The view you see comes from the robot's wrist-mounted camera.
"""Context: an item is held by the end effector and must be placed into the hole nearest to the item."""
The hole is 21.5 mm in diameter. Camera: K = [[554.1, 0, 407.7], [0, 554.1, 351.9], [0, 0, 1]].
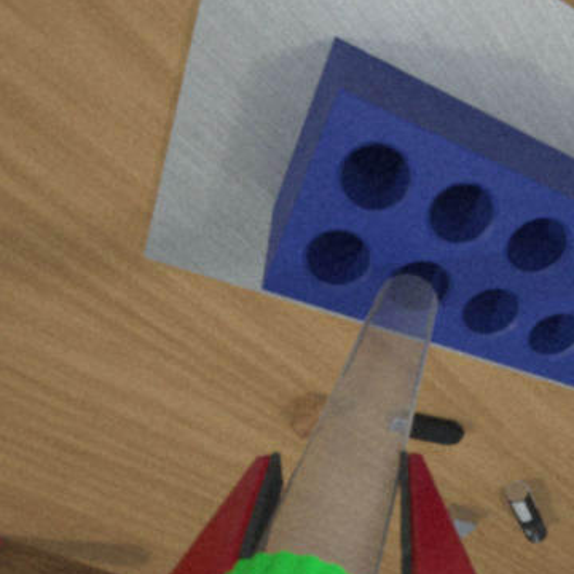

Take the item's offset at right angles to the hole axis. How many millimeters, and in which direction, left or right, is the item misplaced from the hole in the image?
5 mm, left
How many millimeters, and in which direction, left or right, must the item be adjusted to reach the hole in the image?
5 mm, right
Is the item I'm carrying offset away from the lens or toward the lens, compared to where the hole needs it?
It's offset toward the lens.
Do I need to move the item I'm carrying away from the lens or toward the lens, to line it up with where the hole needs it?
I need to move it away from the lens.
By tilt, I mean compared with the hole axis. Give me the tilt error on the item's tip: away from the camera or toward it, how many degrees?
Away from the camera, 15.5°
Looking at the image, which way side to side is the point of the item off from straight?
Right
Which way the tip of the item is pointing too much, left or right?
It points too much to the right.
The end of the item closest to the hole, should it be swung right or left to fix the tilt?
It should be swung left.
